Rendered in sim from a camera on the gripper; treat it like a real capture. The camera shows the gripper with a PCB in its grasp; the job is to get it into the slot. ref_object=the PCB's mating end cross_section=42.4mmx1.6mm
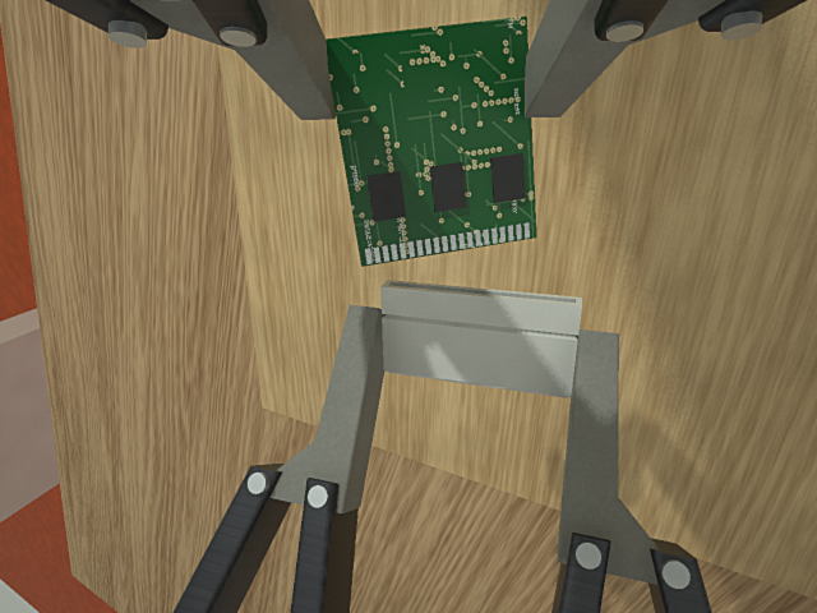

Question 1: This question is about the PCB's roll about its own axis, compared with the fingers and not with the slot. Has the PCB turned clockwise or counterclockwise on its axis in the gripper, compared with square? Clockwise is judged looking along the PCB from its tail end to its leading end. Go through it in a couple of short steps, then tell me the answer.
Across its leading end, its midline runs from (362, 266) to (534, 237)
Square in the fingers, that would run from (362, 261) to (539, 241)
So it's rolled about 11° counterclockwise
Answer: counterclockwise
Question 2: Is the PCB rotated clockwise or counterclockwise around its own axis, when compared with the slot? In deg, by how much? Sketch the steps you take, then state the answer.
Across its leading end, its midline runs from (362, 266) to (534, 237)
Matched to the slot, that would run from (368, 255) to (541, 247)
So it's rolled about 26° counterclockwise
Answer: counterclockwise, 26 degrees
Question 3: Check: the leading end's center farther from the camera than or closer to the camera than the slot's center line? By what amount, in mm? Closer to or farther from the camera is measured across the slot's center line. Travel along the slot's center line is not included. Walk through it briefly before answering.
Leading end at (450, 251), slot at (478, 291)
Gap along the axis ≈ 7.8 mm
Pushed straight in, it lands at (449, 282)
Its miss has a component of 8.5 px farther from the camera
Scale that way ≈ 1.48 px/mm
Offset = 8.5 / 1.48 = 5.7 mm
Answer: farther, 5.7 mm
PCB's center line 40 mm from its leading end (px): (430, 67)
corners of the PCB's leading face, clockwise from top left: (362, 265), (533, 236), (536, 238), (362, 266)
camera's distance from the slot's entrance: 11.8 cm
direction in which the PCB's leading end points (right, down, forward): [0.12, 0.93, 0.34]
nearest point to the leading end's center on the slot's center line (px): (479, 259)
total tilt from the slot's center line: 7 degrees
